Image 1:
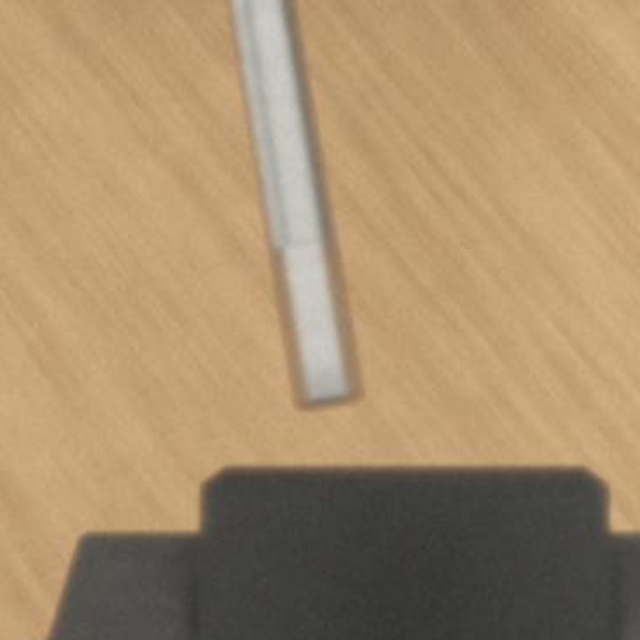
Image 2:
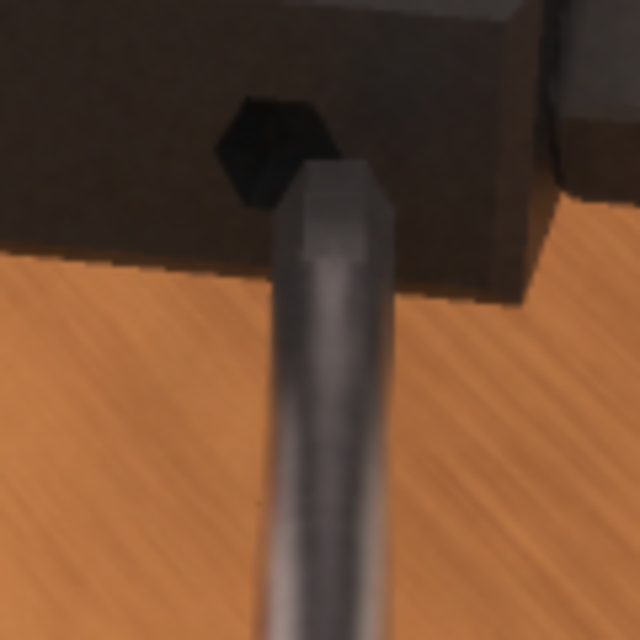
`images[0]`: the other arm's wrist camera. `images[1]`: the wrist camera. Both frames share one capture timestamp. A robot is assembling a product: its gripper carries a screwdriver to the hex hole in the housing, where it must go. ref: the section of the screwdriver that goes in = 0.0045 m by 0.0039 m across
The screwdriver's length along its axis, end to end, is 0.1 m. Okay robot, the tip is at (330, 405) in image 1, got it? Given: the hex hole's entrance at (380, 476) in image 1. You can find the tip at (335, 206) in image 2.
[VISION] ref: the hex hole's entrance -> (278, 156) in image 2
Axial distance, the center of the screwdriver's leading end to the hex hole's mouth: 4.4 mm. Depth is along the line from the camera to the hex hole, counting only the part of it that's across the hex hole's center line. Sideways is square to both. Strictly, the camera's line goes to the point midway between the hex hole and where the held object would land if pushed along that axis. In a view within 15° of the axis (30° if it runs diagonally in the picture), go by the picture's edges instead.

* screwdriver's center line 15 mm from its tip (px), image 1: (291, 174)
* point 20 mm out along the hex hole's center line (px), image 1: (381, 166)
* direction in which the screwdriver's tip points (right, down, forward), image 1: [0.17, 0.98, -0.11]
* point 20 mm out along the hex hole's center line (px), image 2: (165, 389)
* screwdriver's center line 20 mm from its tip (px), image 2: (328, 440)
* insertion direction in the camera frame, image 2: [0.21, -0.63, 0.75]
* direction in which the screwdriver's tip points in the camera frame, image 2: [0.03, -0.61, 0.79]
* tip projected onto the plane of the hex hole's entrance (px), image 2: (356, 158)
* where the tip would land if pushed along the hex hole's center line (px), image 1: (329, 476)
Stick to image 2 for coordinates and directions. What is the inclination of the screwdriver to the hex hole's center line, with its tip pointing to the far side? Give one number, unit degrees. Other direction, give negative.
6
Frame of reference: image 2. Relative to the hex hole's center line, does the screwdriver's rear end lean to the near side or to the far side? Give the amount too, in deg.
6° to the near side
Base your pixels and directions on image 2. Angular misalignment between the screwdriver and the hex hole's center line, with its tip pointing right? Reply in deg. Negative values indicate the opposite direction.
-8
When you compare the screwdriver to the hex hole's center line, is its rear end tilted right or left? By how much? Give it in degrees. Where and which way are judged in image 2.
8° right
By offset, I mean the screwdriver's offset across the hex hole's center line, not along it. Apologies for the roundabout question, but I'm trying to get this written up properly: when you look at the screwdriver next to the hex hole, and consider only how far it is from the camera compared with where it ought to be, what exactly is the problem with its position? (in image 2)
It's too close to the camera
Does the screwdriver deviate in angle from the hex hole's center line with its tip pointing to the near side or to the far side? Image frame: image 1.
far side
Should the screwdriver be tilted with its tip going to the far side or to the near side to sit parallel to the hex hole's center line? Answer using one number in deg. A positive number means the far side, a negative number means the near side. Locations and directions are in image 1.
-2
